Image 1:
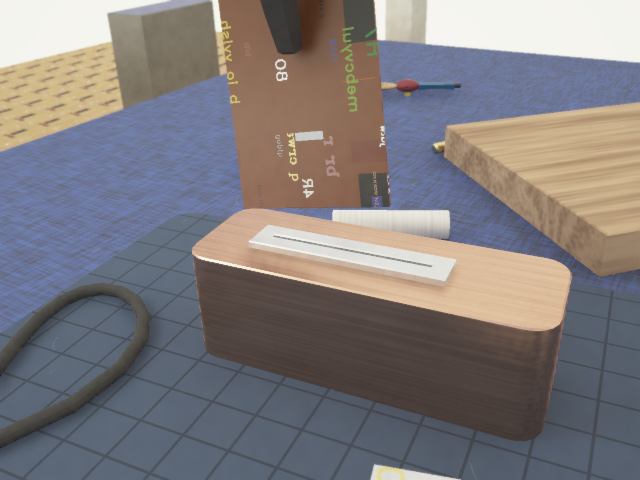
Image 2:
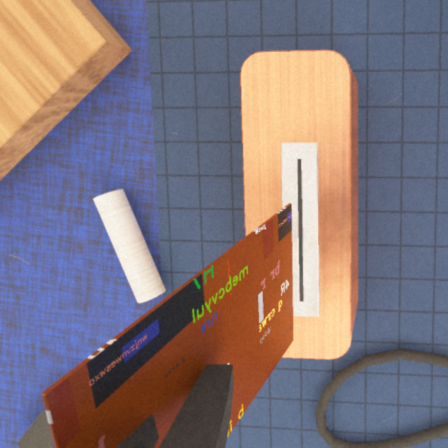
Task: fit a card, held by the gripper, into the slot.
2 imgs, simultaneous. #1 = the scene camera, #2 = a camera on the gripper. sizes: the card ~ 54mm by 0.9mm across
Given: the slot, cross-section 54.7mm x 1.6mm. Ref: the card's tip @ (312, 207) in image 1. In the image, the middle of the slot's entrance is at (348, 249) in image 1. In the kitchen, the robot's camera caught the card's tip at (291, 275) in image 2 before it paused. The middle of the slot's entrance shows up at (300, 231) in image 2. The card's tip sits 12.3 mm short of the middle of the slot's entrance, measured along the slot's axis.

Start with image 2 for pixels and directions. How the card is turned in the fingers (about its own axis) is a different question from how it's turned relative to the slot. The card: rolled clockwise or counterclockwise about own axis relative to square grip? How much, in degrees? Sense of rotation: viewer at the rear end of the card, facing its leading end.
2° clockwise
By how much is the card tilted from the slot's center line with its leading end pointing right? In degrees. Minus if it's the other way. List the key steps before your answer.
Leading end at (291, 275)
50 mm back along its center line: (204, 374)
If it were straight, that would be at (245, 344)
The difference has a component of 45.4 px left
At about 4.06 px/mm, that's 45.4 / 4.06 = 11.2 mm
Its rear end leans asin(11.2 / 50) = 13° that way, so its leading end points right
Answer: +13
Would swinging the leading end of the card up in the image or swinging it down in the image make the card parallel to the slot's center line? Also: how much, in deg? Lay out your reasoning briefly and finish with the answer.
Leading end at (291, 275)
50 mm back along its center line: (204, 374)
If it were straight, that would be at (245, 344)
The difference has a component of 35.9 px down in the image
At about 3.95 px/mm, that's 35.9 / 3.95 = 9.1 mm
Its rear end leans asin(9.1 / 50) = 10° that way, so its leading end points up in the image
Answer: 10° down
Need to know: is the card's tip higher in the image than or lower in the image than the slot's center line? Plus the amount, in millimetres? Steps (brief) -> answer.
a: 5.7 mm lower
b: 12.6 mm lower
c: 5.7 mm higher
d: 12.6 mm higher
Leading end at (291, 275), slot at (300, 231)
Gap along the axis ≈ 12.3 mm
Pushed straight in, it lands at (298, 264)
Its miss has a component of 32.6 px down in the image
Scale that way ≈ 2.59 px/mm
Offset = 32.6 / 2.59 = 12.6 mm
Answer: b
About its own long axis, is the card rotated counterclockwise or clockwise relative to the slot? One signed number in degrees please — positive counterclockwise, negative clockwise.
-4
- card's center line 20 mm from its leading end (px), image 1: (306, 144)
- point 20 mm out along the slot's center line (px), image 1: (348, 192)
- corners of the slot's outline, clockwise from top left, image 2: (296, 161), (301, 161), (303, 300), (299, 300)
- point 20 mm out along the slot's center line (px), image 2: (288, 245)
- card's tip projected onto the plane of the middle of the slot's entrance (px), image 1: (314, 241)
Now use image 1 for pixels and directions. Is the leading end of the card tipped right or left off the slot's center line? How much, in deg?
4° right
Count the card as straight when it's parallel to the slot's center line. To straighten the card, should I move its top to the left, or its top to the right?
Top to the right
